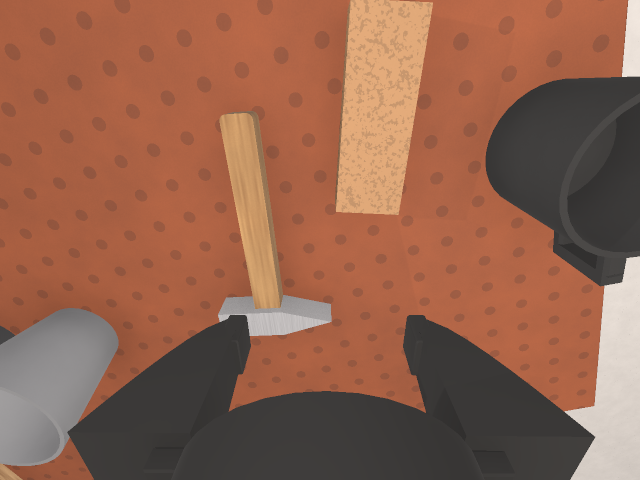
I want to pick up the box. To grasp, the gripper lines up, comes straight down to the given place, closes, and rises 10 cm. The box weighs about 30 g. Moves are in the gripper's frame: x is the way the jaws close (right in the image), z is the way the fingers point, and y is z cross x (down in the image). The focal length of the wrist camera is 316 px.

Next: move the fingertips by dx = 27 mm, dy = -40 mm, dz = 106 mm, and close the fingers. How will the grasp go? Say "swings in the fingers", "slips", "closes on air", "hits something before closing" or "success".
success

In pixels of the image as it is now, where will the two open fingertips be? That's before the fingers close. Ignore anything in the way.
(318, 172) and (415, 171)

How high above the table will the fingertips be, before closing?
16 mm

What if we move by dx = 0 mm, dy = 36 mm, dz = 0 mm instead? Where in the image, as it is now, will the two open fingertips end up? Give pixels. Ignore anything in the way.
(257, 390) and (396, 391)

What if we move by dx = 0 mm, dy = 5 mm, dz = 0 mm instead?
(250, 340) and (403, 340)
